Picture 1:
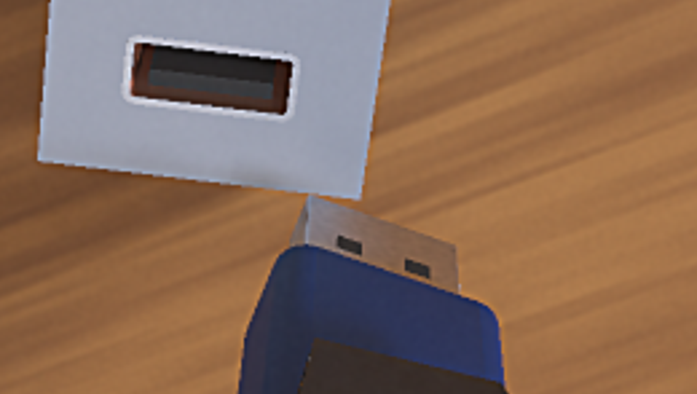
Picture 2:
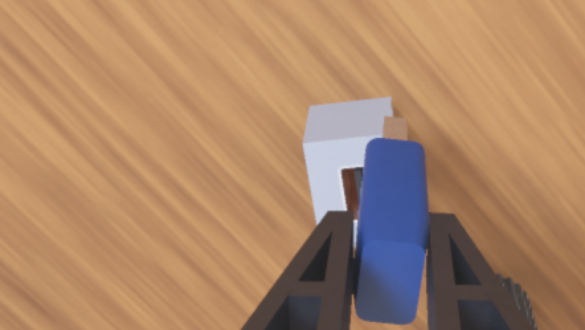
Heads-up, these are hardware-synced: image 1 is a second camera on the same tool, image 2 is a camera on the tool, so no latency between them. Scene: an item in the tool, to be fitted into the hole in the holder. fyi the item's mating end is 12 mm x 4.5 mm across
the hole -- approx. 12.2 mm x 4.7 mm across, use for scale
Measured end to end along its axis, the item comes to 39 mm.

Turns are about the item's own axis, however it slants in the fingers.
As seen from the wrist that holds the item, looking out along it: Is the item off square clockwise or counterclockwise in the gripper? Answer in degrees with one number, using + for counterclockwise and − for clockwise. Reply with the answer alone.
-5.8
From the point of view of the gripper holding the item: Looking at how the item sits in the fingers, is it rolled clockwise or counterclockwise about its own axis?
Clockwise
